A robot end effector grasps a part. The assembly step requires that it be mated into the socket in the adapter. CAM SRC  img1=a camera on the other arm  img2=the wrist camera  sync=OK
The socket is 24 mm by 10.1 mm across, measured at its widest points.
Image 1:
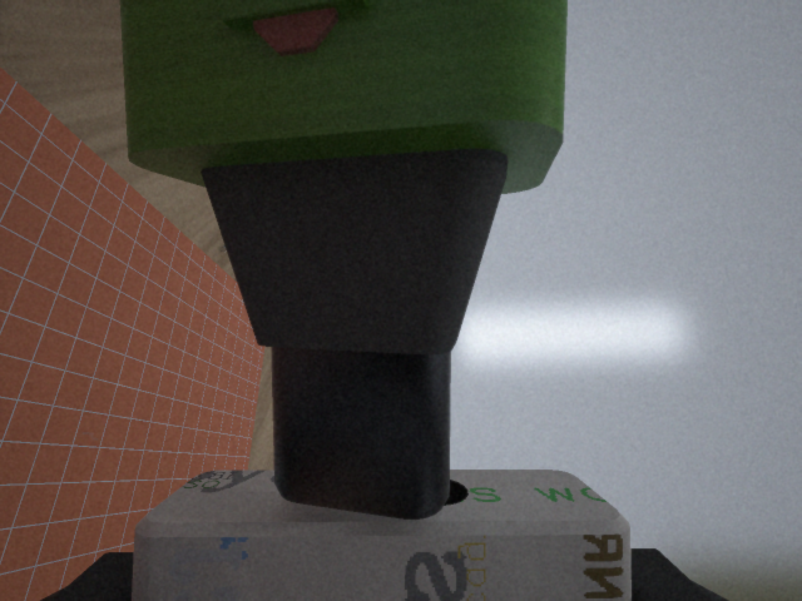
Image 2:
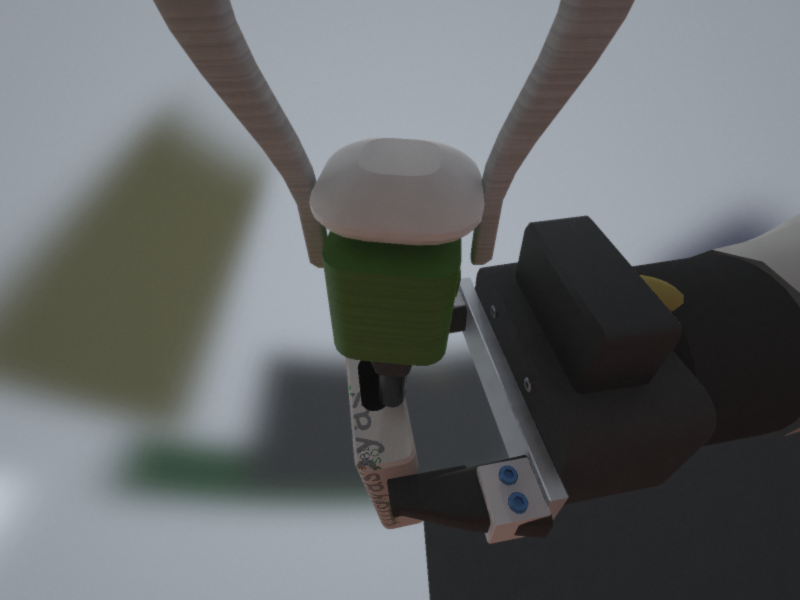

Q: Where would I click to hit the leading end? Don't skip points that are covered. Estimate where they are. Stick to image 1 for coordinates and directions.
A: (360, 491)
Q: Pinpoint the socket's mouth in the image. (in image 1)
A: (386, 490)
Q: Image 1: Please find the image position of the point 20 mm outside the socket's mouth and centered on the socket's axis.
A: (388, 352)
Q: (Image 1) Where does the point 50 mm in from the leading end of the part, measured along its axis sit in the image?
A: (357, 81)
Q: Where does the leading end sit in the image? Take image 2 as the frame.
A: (394, 380)
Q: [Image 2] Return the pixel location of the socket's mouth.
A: (373, 381)
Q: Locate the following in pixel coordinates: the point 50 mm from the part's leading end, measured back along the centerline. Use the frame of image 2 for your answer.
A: (397, 271)
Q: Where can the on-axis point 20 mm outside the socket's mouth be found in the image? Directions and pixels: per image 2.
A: (363, 347)
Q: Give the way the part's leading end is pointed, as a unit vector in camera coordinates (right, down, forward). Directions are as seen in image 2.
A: [-0.02, 0.71, 0.70]
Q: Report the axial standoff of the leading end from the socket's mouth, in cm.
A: 0.3 cm
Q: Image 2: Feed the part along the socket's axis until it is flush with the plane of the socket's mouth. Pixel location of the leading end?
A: (395, 385)
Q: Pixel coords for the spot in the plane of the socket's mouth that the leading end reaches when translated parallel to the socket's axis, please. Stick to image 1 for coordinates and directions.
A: (359, 515)
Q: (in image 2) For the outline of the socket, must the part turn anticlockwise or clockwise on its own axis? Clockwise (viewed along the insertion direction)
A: Anticlockwise
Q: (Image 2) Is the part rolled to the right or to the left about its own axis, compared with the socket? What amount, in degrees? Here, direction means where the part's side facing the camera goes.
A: Left, 15.2°
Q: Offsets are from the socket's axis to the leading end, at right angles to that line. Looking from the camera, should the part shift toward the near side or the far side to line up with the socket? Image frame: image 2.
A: Far side
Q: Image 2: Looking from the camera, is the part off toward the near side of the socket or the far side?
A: Near side
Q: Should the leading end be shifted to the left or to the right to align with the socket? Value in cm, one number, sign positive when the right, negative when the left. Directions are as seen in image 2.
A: -0.7
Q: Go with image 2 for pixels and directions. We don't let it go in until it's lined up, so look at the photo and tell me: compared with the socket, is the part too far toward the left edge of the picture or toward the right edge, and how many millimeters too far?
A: Toward the right edge, 7 mm
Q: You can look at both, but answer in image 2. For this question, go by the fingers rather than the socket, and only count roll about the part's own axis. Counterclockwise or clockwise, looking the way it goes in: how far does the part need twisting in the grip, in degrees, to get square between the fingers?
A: counterclockwise, 6.3 degrees
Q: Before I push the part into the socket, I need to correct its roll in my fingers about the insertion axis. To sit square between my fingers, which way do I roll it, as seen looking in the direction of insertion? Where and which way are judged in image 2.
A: Counterclockwise
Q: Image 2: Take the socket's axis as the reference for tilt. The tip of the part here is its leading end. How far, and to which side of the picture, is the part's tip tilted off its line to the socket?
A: 7.5° to the left
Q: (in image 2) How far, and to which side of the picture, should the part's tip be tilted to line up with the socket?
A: 7.5° to the right
